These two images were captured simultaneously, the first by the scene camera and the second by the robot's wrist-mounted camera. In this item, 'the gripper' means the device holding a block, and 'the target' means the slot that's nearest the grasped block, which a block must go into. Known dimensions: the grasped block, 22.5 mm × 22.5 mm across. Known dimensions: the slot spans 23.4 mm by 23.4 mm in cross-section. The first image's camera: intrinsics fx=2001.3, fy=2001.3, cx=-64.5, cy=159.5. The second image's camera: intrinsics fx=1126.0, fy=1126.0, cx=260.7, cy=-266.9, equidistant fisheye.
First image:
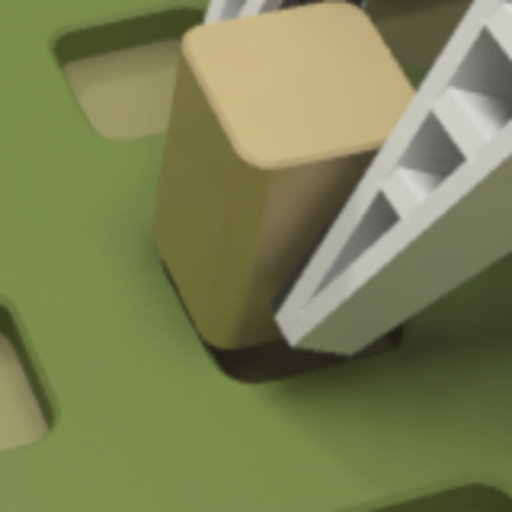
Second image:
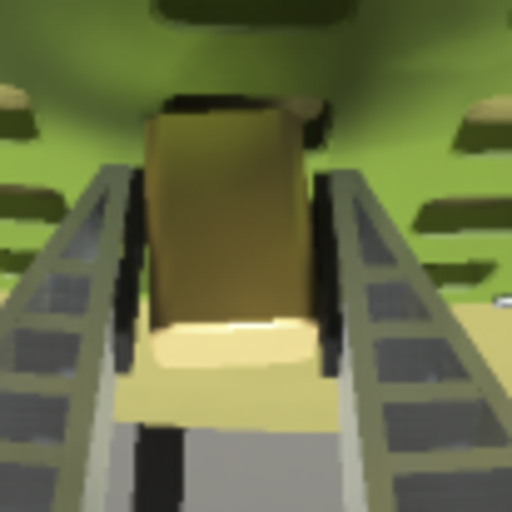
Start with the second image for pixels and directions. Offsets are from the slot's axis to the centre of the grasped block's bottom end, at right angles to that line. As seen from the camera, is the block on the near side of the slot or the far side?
far
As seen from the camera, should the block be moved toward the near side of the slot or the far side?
near
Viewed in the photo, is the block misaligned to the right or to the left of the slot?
Left
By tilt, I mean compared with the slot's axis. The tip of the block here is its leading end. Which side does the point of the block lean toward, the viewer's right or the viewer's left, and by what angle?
The viewer's left, 5°
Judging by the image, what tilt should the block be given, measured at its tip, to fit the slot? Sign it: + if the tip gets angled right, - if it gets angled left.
5°
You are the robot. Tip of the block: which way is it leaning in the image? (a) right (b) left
b
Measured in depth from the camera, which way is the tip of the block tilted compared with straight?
Away from the camera
